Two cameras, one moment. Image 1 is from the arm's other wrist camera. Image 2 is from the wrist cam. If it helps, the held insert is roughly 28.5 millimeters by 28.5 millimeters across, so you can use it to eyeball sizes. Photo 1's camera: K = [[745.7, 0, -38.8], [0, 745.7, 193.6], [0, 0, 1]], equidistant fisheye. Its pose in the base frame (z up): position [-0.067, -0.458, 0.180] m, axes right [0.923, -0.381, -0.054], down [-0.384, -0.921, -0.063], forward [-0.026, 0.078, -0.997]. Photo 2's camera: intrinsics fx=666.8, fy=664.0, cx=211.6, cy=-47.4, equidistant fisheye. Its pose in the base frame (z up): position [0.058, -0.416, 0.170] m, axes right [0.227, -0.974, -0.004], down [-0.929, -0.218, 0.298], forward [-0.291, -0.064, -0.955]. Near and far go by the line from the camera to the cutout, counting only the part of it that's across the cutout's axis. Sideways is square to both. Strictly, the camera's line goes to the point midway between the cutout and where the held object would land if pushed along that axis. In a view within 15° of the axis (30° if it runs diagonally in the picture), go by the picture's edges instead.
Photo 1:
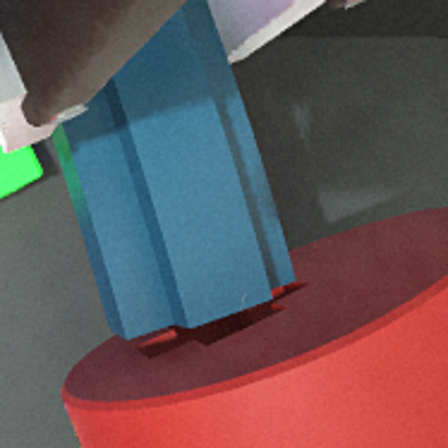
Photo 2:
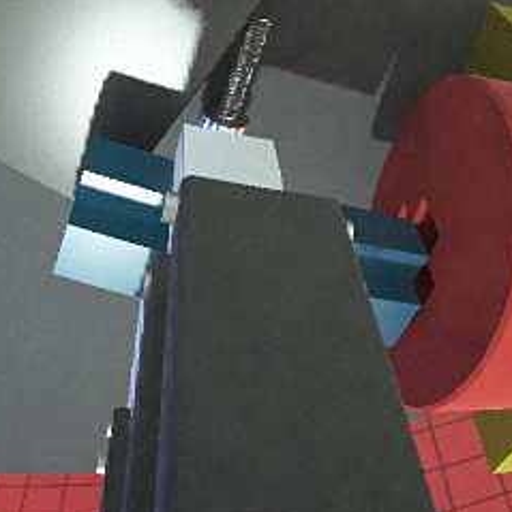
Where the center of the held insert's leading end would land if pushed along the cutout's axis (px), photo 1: (209,328)
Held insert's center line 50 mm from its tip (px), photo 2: (180,237)
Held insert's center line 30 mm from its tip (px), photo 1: (147,126)
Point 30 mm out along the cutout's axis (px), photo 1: (152,149)
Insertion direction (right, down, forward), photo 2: [0.97, 0.22, 0.06]
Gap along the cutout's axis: 3.7 mm

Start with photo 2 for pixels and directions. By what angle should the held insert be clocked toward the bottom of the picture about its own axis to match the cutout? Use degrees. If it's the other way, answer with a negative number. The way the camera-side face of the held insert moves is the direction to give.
3
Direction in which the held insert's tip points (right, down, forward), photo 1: [0.28, 0.96, -0.08]

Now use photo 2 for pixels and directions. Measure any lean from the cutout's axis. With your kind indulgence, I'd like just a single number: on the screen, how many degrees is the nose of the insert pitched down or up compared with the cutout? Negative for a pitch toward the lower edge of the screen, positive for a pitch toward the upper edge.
-5°
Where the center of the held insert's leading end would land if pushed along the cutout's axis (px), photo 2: (406,284)
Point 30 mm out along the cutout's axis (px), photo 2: (284,248)
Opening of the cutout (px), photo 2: (407,262)
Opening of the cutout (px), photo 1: (220,317)

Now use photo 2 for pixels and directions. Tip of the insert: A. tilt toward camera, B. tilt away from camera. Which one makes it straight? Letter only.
A

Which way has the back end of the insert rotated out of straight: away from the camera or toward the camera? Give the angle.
Toward the camera, 4°
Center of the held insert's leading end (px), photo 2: (391,283)
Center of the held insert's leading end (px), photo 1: (201,307)
